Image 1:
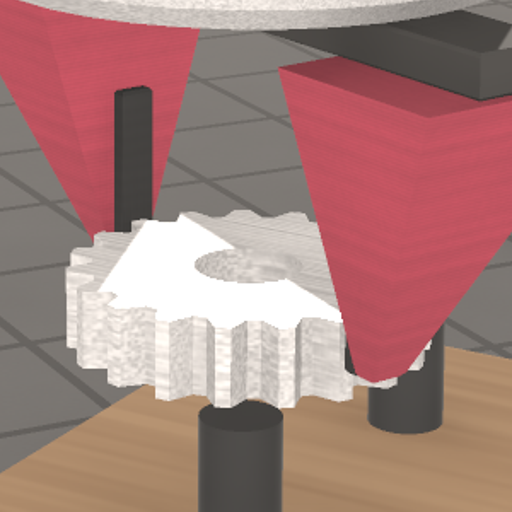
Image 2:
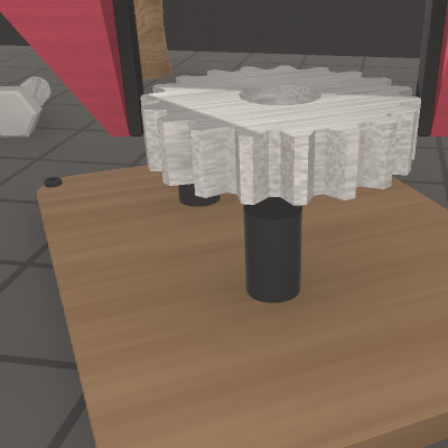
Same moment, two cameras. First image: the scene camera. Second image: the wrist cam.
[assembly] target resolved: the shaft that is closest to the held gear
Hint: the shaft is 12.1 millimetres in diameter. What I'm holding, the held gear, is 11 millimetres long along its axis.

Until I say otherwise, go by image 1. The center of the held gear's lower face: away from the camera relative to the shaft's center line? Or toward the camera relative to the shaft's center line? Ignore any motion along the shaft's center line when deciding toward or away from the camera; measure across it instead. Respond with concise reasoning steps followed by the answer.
Image 1: lower end at (247, 340), shaft at (240, 415)
Image 2: lower end at (280, 152), shaft at (272, 207)
Let g be the gap along the axis, d the offset away from image 1's camera, and s the offset to the right in image 1
s ≈ 0.9 mm
In image 1 it looks 10.4 mm out along the axis: 0.93 g + 0.37 d = 10.4
In image 2 it looks 1.5 mm across the axis (right is positive): -0.78 d + 0.62 s = 1.5
Solving: g = 11.7 mm, d = -1.2 mm
So: Toward

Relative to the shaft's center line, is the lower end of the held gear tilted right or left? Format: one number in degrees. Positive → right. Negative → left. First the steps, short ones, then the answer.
Lower end at (247, 340)
10 mm back along its center line: (248, 272)
If it were straight, that would be at (248, 272)
The difference has a component of 0.0 px left
At about 7.13 px/mm, that's 0.0 / 7.13 = 0.0 mm
Its top leans asin(0.0 / 10) = 0° that way
So: 0

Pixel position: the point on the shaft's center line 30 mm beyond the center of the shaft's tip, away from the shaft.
(242, 212)

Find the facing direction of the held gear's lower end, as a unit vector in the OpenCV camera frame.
[0.00, 0.98, 0.18]

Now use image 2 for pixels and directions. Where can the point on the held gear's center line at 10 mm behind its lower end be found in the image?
(280, 100)

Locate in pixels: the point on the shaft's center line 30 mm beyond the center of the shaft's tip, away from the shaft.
(271, 53)

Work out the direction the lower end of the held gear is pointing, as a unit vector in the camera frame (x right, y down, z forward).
[0.00, 0.86, 0.51]

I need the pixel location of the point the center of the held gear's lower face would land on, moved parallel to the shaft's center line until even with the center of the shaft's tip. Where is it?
(280, 207)

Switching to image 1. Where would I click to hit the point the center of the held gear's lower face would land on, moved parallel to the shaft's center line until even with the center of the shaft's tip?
(247, 418)

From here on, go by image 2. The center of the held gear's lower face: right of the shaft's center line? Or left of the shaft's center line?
Right

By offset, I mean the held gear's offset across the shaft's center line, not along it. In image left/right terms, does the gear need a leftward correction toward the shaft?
Yes
